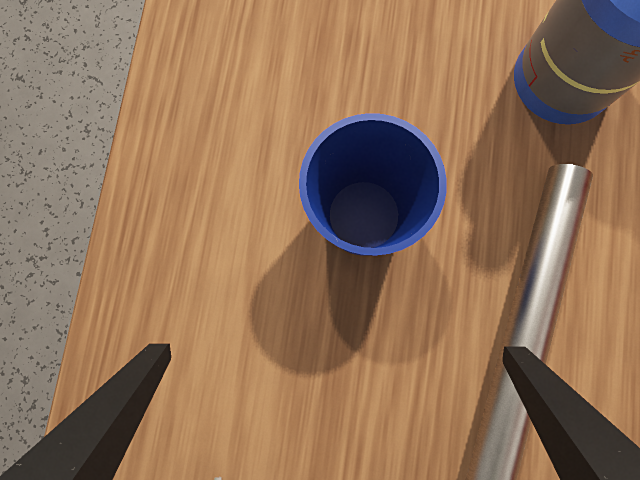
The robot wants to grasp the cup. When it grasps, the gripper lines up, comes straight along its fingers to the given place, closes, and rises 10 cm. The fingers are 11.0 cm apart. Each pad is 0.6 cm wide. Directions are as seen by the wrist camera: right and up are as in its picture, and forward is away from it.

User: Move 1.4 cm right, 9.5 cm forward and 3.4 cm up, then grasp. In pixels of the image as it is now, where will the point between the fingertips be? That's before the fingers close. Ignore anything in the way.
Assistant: (355, 245)

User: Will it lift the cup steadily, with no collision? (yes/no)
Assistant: no
